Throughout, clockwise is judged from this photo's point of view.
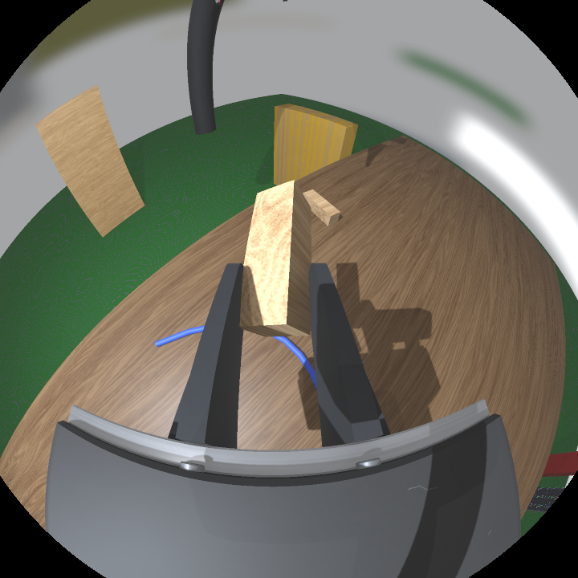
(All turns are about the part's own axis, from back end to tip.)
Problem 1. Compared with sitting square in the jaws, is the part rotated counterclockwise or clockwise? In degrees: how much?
29 degrees counterclockwise

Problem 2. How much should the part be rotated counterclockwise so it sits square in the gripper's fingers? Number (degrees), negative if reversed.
-29
